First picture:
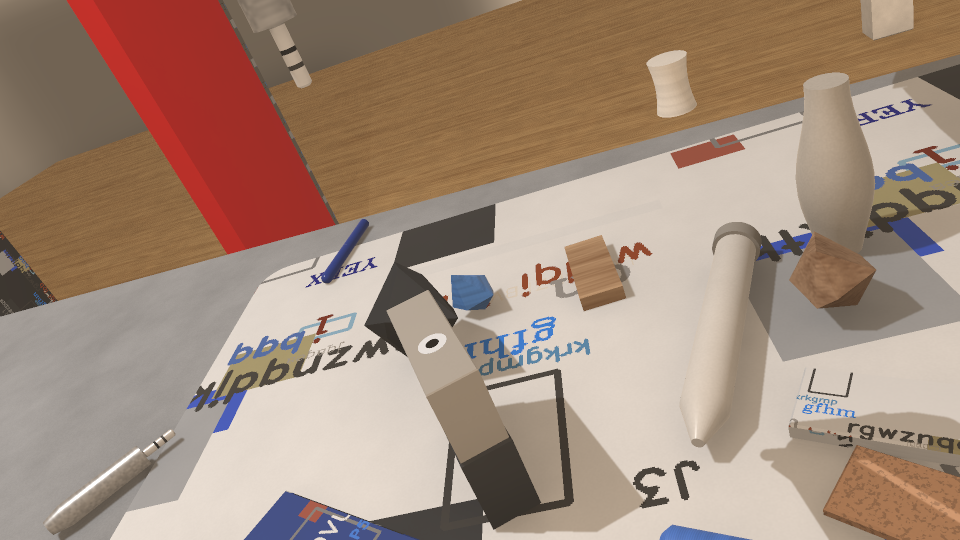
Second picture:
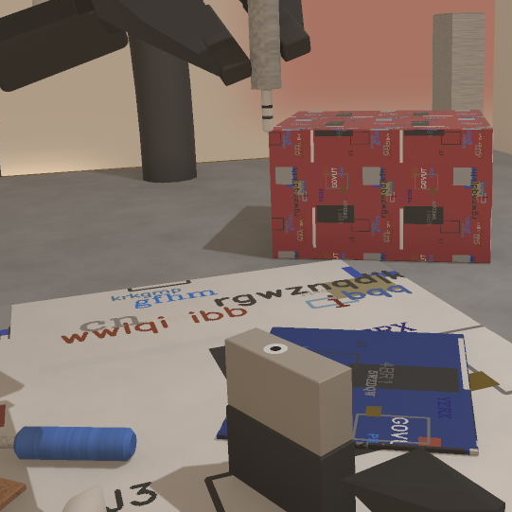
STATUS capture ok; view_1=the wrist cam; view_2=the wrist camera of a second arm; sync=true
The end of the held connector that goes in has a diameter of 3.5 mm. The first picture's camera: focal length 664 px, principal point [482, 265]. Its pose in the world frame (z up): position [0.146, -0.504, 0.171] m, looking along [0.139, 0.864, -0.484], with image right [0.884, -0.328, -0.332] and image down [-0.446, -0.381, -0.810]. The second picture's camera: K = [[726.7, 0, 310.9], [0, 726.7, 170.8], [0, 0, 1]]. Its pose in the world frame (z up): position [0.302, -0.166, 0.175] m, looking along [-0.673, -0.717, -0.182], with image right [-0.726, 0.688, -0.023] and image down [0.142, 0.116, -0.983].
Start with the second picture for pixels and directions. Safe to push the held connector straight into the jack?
Yes. It's lined up and straight, so push it straight in.
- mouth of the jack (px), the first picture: [432, 343]
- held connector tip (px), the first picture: [305, 85]
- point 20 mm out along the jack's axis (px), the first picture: [404, 286]
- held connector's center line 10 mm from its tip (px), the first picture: [284, 42]
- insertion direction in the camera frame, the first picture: [0.33, 0.81, 0.48]
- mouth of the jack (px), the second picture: [275, 348]
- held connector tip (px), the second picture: [268, 131]
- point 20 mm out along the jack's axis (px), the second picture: [273, 293]
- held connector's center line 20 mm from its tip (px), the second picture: [265, 69]
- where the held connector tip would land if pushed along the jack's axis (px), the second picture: [275, 348]
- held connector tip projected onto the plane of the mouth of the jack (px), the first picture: [432, 343]
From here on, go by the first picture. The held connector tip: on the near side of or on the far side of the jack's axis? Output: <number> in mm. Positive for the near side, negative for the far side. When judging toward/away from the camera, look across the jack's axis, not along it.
0.1
